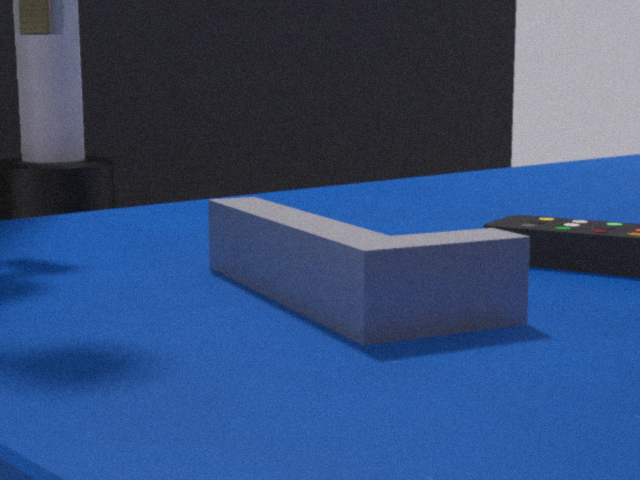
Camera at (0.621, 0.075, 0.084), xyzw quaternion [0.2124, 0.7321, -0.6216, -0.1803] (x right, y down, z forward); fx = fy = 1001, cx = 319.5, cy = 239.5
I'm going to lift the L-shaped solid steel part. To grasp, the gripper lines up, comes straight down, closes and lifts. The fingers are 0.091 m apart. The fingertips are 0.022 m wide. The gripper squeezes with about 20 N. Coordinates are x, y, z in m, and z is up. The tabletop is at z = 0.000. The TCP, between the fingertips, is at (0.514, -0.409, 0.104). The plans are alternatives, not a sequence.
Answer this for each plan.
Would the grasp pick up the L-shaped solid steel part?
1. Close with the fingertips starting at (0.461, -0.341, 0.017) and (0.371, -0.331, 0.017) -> No
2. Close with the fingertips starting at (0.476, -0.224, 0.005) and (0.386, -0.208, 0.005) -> Yes
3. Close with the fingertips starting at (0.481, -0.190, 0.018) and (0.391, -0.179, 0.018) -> No
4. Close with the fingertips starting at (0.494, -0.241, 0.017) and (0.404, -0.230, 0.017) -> Yes
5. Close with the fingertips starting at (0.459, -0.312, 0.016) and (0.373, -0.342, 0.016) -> No
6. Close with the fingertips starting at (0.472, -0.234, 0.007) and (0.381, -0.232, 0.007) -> Yes
